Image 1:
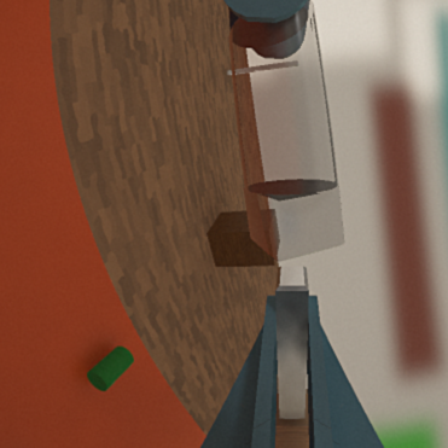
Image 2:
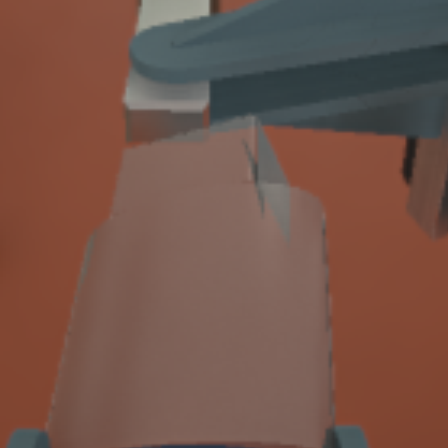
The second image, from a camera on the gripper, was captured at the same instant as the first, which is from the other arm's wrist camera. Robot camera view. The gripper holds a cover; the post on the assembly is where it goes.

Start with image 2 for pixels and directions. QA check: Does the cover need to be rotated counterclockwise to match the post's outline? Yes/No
No

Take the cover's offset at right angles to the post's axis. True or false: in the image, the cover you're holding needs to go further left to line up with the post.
True

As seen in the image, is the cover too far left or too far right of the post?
Too far right

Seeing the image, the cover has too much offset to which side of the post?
The right

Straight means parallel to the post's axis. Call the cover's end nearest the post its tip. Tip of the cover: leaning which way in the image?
Right

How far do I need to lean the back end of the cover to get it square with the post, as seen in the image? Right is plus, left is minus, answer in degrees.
2.7°

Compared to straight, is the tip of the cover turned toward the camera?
Yes

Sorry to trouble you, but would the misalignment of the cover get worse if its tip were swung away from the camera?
No

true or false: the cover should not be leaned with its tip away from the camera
false

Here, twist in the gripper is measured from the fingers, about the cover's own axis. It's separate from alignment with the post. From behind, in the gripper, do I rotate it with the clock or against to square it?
with

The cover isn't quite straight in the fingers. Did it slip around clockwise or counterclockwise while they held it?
It slipped around counterclockwise, 22.9 degrees.

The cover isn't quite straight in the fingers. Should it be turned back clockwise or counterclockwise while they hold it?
It should be turned back clockwise, 22.9 degrees.

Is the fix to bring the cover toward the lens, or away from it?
Away from the lens, 1 mm.
